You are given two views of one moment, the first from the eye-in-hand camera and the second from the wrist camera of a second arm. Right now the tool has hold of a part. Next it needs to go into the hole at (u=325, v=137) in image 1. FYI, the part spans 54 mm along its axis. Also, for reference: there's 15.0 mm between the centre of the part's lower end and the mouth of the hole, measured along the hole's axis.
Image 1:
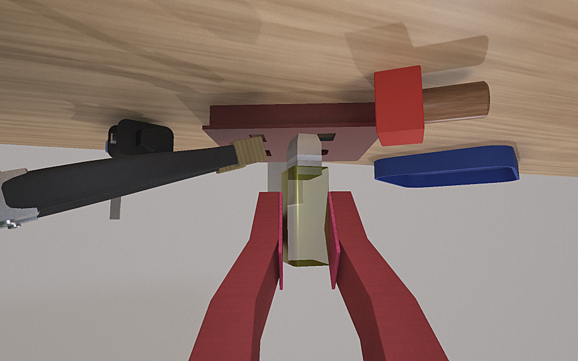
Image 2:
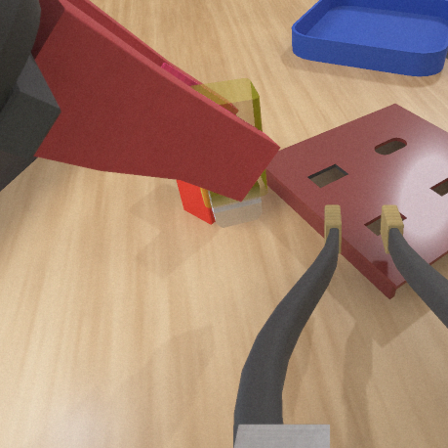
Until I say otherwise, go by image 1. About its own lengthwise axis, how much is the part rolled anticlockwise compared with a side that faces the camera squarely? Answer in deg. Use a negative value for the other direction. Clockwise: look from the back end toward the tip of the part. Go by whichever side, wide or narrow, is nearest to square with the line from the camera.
-17
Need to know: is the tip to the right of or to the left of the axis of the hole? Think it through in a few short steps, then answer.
Tip at (302, 137), hole at (325, 137)
Gap along the axis ≈ 15.0 mm
Pushed straight in, it lands at (302, 104)
Its miss has a component of 21.8 px to the left
Scale that way ≈ 1.9 px/mm
Offset = 21.8 / 1.9 = 11.5 mm
Answer: left
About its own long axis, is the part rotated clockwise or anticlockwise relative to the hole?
clockwise
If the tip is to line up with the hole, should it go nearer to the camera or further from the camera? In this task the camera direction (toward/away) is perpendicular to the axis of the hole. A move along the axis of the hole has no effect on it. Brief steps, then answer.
Image 1: tip at (302, 137), hole at (325, 137)
Image 2: tip at (237, 217), hole at (328, 175)
Let g be the gap along the axis, d the offset away from image 1's camera, and s the offset to the right in image 1
s ≈ -11.5 mm
In image 1 it looks -0.1 mm out along the axis: 0.97 g + 0.25 d + 0.01 s = -0.1
In image 2 it looks -35.2 mm across the axis (right is positive): 0.73 d - 0.68 s = -35.2
Solving: g = 15.2 mm, d = -58.9 mm
Answer: further
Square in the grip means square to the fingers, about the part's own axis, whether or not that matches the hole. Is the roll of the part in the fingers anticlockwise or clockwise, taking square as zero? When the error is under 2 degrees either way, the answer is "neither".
clockwise
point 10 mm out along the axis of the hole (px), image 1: (325, 153)
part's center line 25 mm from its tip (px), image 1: (303, 194)
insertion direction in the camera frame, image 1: [-0.01, -0.99, 0.13]
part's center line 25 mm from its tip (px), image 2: (230, 166)
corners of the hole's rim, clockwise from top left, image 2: (306, 176), (335, 163), (349, 174), (320, 188)
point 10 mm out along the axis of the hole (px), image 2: (328, 159)
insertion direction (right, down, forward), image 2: [-0.02, 0.75, 0.66]
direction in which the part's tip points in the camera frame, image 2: [-0.02, 0.75, 0.66]
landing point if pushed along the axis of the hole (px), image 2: (241, 243)
